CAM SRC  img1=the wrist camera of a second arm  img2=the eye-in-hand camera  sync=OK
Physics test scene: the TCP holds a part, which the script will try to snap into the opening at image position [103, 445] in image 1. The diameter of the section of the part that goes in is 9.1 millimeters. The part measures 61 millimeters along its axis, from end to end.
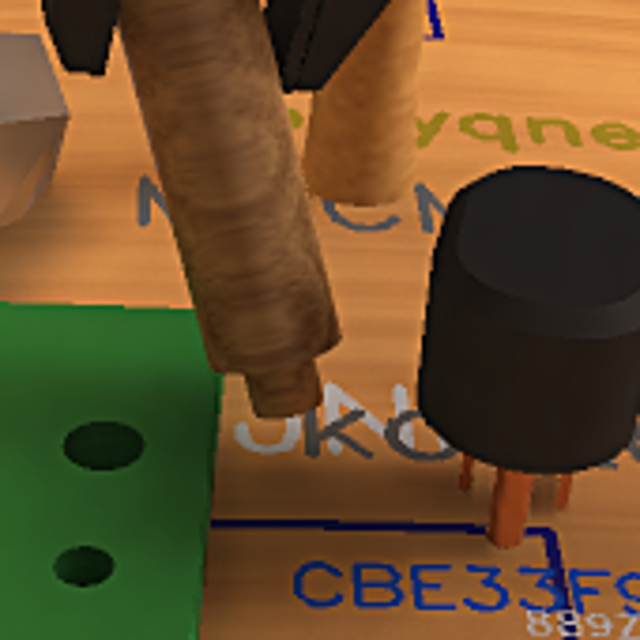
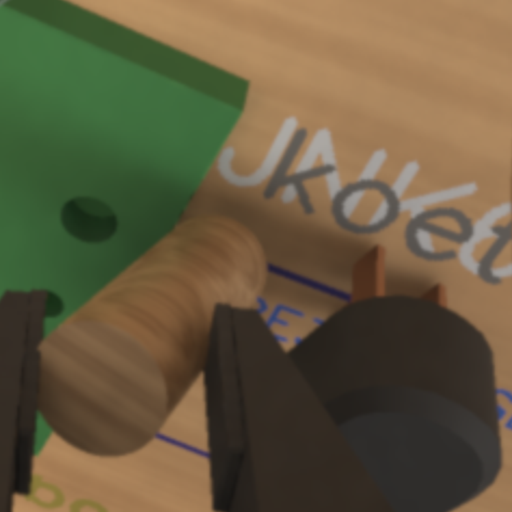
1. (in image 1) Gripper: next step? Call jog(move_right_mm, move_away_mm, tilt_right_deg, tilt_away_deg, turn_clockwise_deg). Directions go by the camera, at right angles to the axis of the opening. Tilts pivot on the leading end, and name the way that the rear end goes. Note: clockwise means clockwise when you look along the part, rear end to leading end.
jog(-22.9, -6.1, 15, -18, 0)
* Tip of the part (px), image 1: [289, 406]
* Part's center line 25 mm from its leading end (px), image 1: [242, 220]
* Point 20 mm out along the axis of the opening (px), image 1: [101, 313]
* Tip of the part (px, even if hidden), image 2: [225, 253]
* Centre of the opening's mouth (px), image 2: [88, 220]
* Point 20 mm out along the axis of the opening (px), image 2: [60, 295]
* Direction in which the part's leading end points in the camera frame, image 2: [0.45, -0.23, 0.86]
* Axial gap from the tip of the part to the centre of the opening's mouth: 2 mm
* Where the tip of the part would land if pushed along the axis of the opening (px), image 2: [226, 245]
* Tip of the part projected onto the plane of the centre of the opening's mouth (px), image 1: [288, 419]
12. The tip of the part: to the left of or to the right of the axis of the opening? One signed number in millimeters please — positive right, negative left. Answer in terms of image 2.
23
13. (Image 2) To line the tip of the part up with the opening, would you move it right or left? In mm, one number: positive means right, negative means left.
-23
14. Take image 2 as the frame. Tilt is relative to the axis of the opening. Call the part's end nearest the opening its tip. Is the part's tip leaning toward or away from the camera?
It's leaning away from the camera.
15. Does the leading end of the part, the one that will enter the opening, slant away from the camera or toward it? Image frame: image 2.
away
